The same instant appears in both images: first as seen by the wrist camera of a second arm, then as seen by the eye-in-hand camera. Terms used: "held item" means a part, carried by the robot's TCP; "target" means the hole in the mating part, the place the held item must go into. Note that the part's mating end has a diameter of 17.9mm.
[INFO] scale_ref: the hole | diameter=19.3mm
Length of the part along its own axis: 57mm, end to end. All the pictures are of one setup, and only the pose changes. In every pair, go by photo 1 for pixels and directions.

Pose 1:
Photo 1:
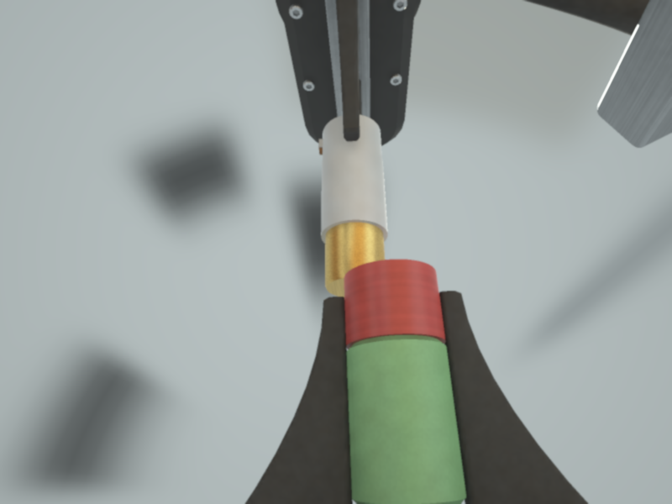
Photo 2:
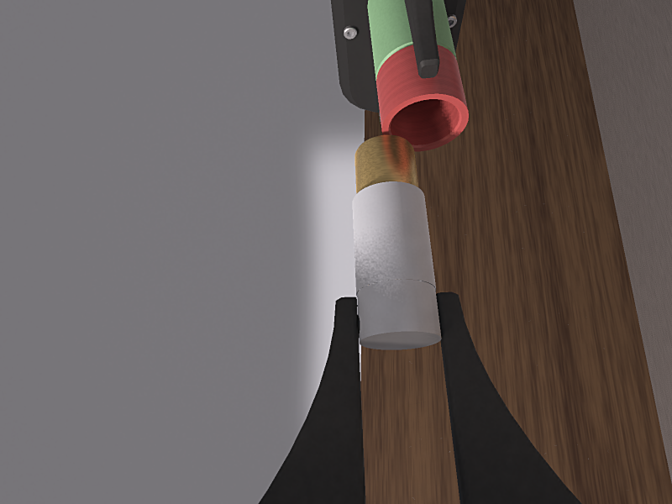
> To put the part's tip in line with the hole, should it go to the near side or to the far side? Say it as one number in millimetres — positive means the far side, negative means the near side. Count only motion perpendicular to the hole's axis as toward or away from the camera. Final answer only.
-11
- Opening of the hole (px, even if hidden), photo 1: (389, 277)

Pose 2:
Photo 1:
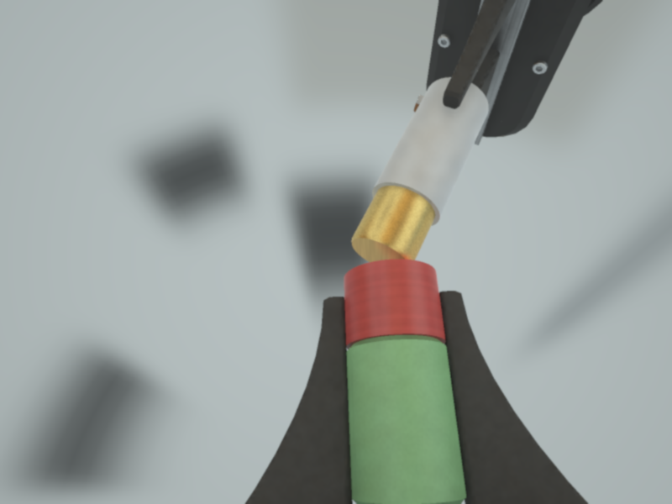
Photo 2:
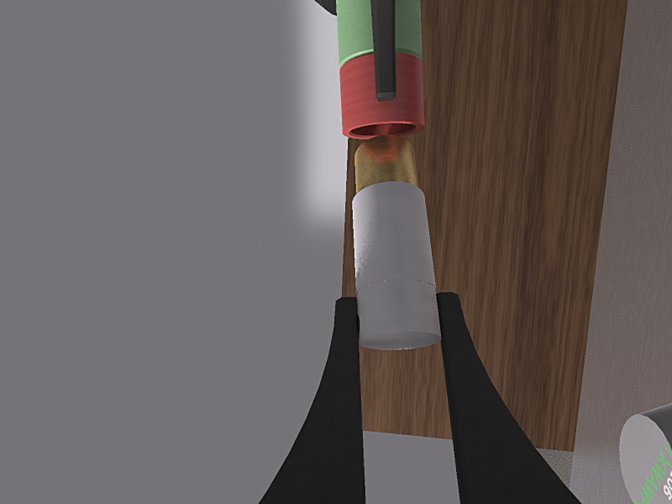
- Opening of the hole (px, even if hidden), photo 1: (389, 277)

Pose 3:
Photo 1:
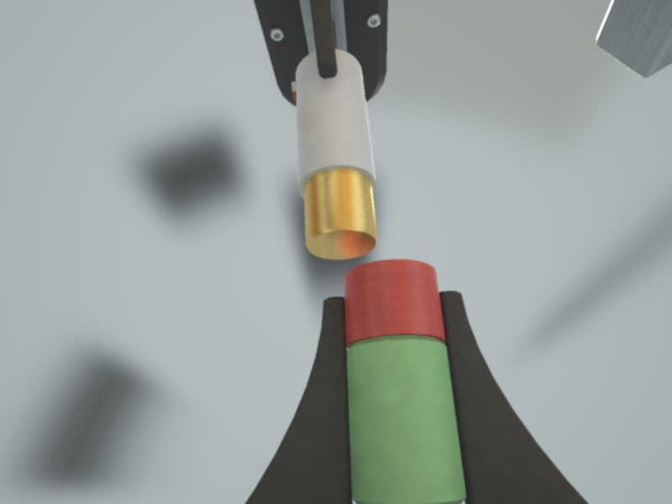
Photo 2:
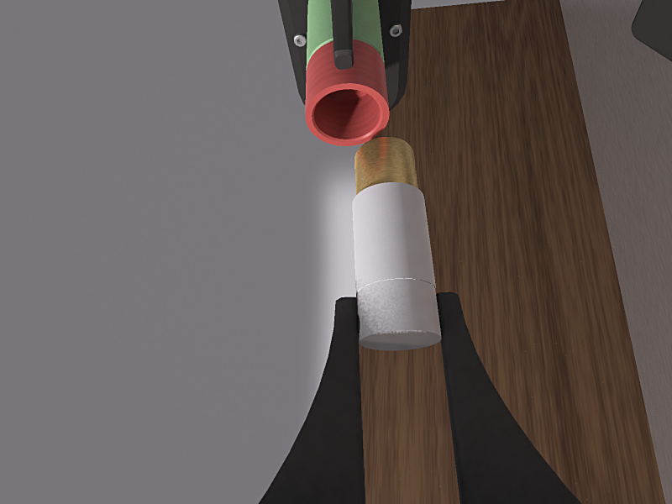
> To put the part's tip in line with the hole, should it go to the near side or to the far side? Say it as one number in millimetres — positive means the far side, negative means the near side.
10
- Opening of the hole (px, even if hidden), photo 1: (389, 277)

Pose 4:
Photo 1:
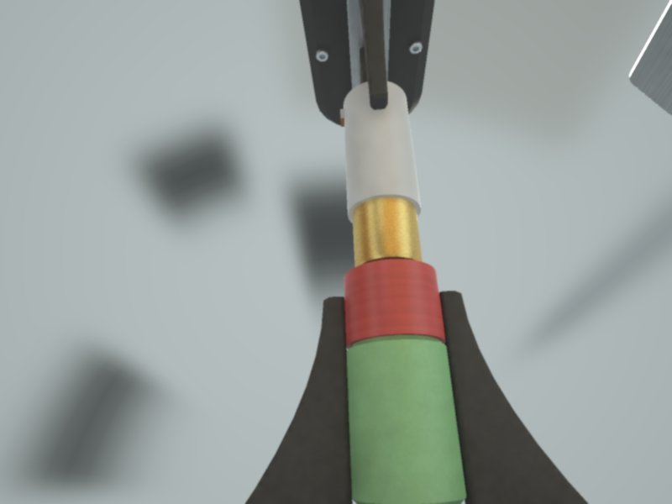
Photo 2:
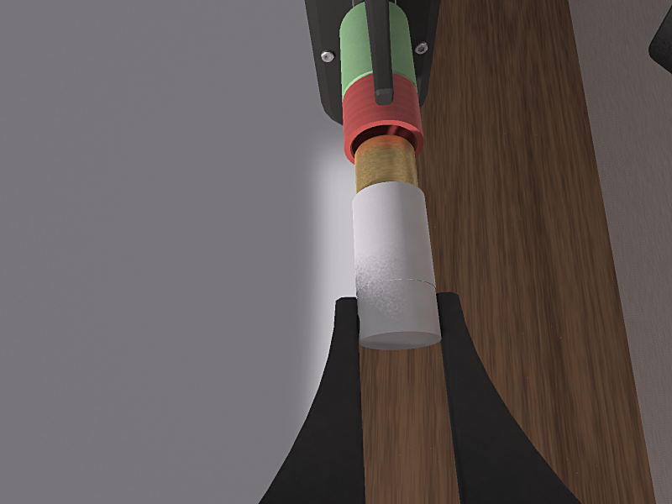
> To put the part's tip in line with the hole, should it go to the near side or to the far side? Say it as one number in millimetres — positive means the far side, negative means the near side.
0
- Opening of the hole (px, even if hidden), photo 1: (389, 277)

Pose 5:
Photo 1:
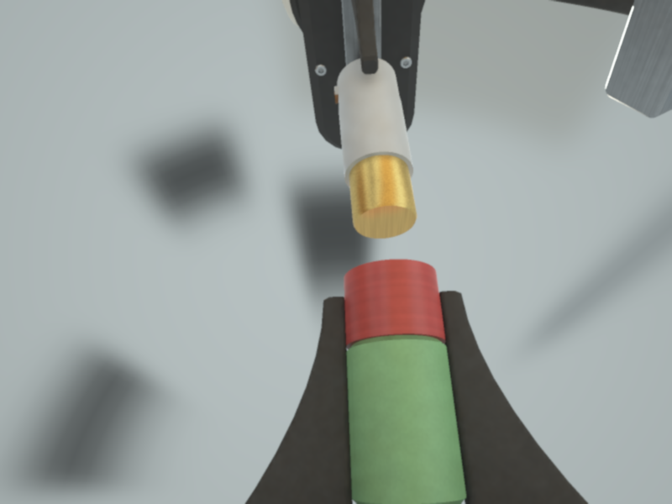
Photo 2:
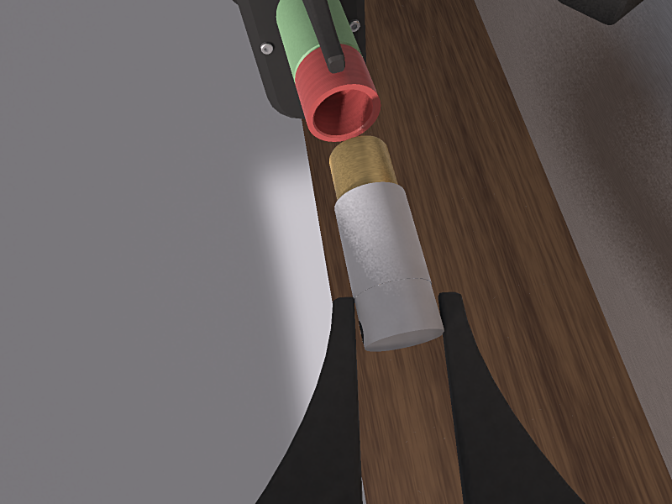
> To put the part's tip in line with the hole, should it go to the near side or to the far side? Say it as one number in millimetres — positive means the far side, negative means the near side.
0
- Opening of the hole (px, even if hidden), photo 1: (389, 277)

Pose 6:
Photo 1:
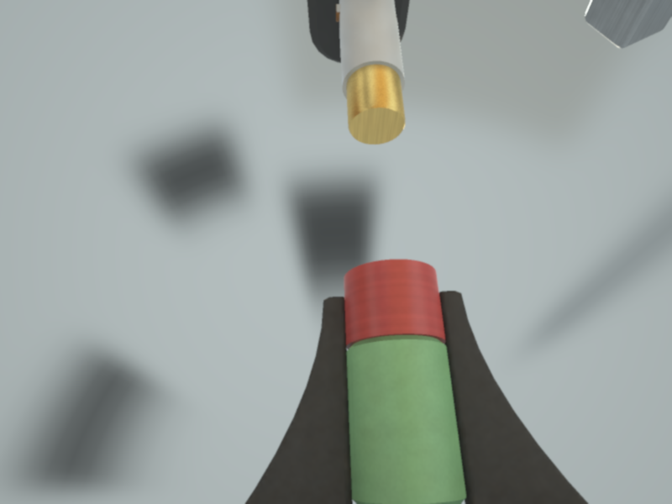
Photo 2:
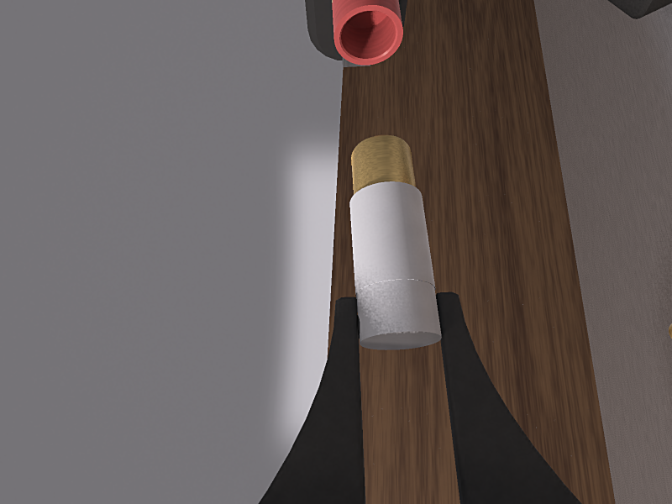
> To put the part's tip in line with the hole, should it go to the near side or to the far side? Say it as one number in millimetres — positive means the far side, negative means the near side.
0
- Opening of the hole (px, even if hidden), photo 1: (389, 277)
